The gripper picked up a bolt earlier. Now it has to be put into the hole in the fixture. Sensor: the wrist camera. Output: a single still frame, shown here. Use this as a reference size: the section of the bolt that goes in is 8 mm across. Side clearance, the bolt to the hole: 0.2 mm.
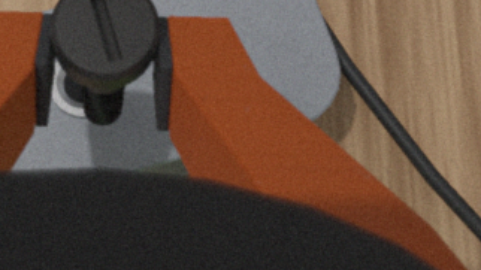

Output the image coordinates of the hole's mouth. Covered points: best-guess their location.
(83, 81)

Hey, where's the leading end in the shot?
(102, 106)

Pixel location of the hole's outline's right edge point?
(104, 81)

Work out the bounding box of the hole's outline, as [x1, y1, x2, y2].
[63, 62, 103, 102]

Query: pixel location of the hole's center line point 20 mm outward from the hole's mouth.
(78, 56)

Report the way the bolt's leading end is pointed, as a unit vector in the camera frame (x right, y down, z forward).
[0.03, 0.31, 0.95]

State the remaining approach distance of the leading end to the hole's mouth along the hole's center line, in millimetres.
Hard to tell from nearly end-on: roughly 0 to 14 mm. A side view would help.

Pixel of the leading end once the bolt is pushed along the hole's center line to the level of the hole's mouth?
(103, 111)

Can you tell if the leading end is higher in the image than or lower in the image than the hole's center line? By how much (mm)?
6.3 mm lower

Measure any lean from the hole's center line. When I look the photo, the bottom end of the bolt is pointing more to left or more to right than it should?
left

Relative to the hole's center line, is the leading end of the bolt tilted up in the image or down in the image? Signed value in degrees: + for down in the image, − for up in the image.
0.5

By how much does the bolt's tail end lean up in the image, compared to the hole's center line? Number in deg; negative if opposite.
0.5

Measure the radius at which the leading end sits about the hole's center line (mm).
7.4
